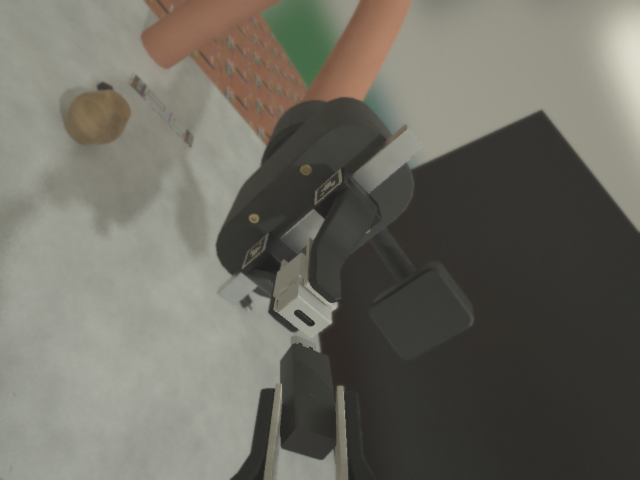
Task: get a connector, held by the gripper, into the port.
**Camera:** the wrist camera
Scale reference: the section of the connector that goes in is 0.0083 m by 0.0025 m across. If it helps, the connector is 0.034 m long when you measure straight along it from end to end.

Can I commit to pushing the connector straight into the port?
Not yet. Swing the connector's back end 5 degrees left, pivoting on its tip. Roll it 15 degrees clockwise, as seen from its back end. Then push it straight in.
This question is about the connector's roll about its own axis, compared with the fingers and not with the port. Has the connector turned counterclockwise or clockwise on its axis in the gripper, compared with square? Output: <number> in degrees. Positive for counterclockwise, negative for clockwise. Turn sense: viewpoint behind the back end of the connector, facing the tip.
-29
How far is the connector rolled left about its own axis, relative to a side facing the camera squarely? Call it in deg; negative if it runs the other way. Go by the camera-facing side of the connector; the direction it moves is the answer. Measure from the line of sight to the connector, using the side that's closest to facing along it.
-33
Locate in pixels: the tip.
[303, 341]
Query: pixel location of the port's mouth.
[304, 318]
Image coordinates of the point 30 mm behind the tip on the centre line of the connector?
[309, 429]
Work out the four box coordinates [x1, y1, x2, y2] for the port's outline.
[293, 309, 314, 326]
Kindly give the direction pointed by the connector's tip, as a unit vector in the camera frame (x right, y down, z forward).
[-0.07, -0.49, 0.87]
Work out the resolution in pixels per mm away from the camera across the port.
2.4
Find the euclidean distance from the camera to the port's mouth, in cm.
13.6 cm
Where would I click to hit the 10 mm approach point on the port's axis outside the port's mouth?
[303, 339]
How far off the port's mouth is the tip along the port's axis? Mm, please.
10.7 mm
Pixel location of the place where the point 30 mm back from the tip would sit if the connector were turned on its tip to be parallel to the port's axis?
[297, 429]
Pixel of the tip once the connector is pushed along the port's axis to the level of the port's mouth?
[304, 318]
